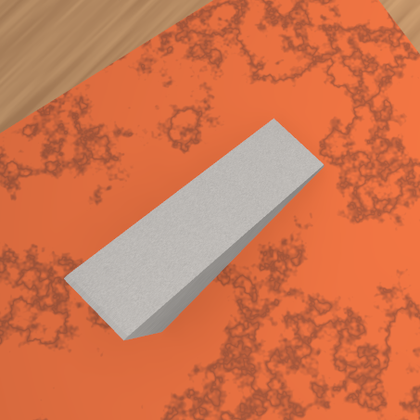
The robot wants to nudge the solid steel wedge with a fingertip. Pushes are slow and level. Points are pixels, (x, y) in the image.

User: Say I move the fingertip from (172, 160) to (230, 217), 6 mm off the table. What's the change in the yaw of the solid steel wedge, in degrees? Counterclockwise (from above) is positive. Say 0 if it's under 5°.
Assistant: -36
